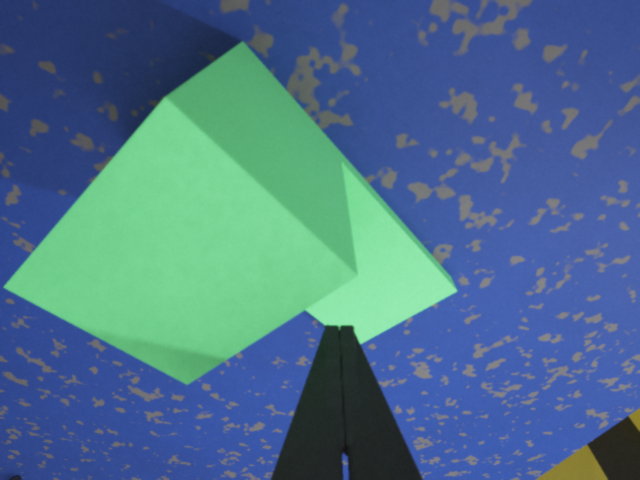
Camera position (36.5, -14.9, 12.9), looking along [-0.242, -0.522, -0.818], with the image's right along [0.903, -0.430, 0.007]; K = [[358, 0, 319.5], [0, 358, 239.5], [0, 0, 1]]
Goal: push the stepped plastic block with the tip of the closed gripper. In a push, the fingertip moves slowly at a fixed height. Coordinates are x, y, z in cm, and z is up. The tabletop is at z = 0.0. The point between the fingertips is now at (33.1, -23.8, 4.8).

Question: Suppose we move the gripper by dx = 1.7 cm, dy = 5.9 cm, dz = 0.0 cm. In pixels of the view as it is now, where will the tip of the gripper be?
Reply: (305, 160)

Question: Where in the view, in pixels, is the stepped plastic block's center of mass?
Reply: (251, 218)

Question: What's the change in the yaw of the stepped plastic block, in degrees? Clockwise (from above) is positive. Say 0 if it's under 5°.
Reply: -27

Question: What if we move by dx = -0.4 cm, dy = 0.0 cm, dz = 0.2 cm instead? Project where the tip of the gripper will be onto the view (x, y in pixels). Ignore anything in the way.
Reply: (327, 339)
